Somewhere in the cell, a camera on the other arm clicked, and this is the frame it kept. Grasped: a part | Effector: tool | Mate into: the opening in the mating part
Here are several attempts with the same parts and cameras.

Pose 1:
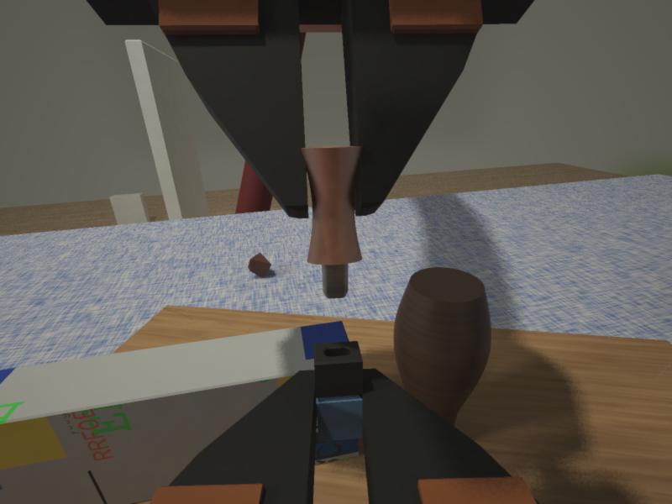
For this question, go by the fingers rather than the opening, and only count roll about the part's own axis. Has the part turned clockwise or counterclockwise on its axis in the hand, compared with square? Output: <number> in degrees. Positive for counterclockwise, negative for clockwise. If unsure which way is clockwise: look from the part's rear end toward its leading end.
0.0
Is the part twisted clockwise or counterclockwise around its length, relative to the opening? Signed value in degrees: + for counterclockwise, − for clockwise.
0.0
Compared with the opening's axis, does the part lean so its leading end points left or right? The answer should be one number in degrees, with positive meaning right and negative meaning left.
0.0
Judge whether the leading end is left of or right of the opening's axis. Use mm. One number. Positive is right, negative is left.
0.0
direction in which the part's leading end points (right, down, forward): [0.02, 0.94, 0.34]

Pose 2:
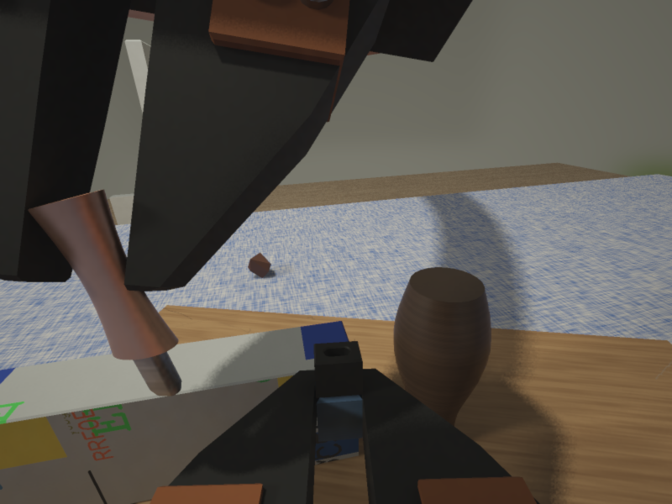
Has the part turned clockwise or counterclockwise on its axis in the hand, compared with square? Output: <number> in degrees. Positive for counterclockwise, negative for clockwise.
-20.3
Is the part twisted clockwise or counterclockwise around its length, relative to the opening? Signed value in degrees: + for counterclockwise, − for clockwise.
-20.3
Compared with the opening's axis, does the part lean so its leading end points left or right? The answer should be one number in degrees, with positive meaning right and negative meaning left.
12.5
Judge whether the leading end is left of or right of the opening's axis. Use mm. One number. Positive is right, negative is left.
-30.5
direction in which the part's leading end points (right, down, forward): [0.24, 0.91, 0.35]

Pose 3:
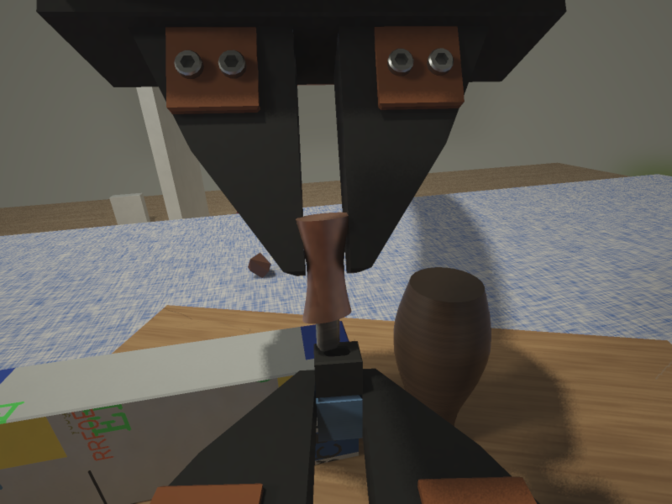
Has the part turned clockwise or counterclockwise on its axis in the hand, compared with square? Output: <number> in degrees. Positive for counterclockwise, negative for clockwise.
18.8
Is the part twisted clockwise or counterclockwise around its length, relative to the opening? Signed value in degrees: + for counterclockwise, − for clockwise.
18.8
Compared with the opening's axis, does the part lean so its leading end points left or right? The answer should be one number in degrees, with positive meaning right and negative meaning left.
0.0
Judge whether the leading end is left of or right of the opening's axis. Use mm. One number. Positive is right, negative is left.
-1.9
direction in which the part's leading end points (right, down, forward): [0.02, 0.94, 0.34]

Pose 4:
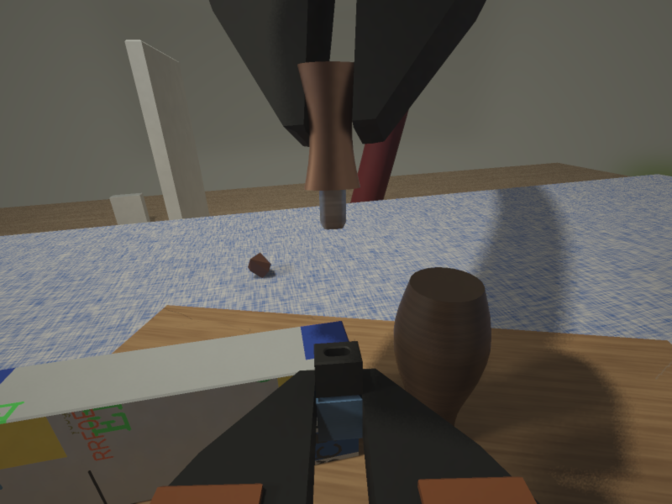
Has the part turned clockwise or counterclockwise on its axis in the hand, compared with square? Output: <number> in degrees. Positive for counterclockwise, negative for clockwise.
22.2
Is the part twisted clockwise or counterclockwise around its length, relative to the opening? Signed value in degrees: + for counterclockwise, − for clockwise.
0.8
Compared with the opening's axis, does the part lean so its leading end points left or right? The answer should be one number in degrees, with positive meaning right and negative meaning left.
0.0
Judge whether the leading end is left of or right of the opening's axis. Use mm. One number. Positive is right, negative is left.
-0.1
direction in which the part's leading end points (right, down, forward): [0.02, 0.94, 0.34]

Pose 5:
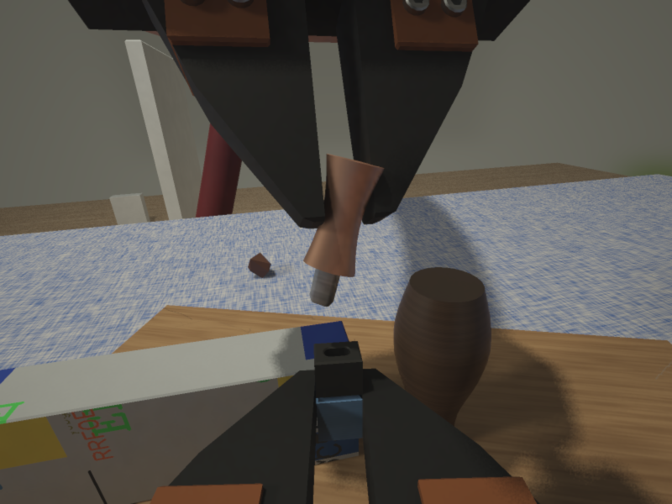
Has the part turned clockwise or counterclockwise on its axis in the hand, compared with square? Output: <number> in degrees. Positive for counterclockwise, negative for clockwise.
-26.6
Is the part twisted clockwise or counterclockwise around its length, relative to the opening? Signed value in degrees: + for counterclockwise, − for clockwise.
-19.1
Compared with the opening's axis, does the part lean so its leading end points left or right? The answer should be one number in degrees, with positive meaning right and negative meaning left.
-14.7
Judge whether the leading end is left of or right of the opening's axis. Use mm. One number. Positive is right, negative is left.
-3.4
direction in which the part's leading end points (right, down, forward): [-0.23, 0.92, 0.31]

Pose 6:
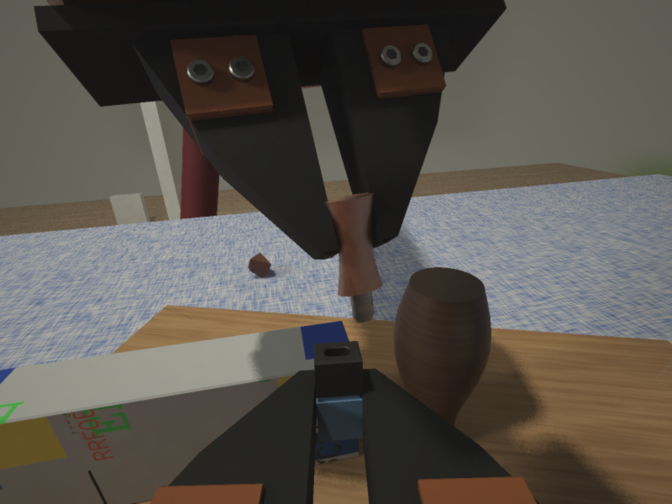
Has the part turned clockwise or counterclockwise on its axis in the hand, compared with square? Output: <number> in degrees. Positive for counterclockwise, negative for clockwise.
-0.1
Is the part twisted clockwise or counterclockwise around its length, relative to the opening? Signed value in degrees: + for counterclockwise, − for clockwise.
12.5
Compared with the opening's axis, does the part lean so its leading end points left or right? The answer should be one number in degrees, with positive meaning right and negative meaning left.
6.3
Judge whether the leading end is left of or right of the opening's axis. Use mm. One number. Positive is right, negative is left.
6.4
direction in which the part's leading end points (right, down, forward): [0.13, 0.94, 0.32]

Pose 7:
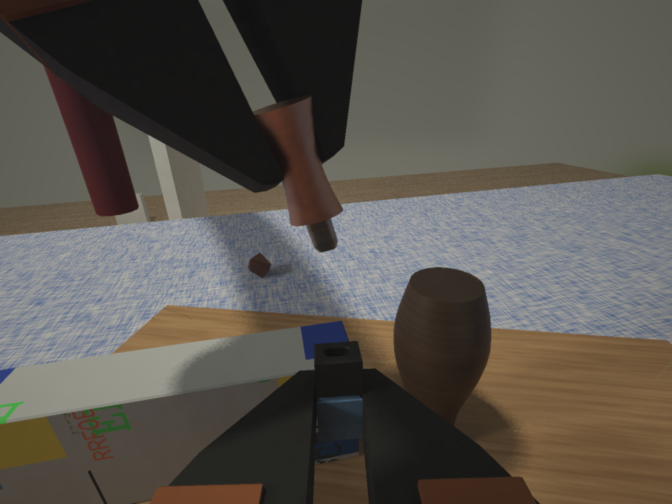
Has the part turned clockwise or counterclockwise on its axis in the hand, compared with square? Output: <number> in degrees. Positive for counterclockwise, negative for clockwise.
-26.9
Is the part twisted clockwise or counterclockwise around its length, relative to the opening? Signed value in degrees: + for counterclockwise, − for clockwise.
-2.4
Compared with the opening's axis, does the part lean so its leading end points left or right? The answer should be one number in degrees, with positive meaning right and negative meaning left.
13.8
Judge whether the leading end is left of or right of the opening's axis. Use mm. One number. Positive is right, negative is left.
-1.5
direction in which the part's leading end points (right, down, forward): [0.25, 0.78, 0.57]
